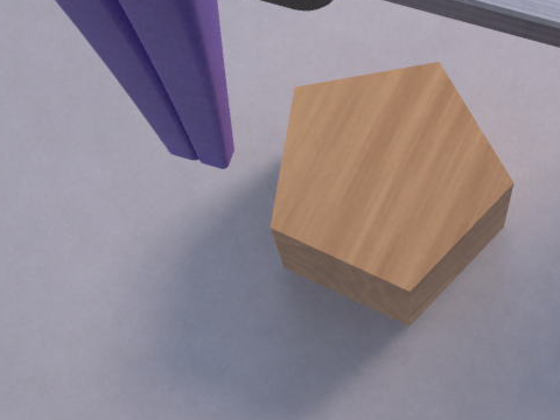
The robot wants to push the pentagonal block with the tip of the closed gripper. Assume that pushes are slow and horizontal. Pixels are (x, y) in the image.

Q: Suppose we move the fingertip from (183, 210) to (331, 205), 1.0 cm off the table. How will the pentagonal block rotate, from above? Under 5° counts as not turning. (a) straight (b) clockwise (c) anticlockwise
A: a
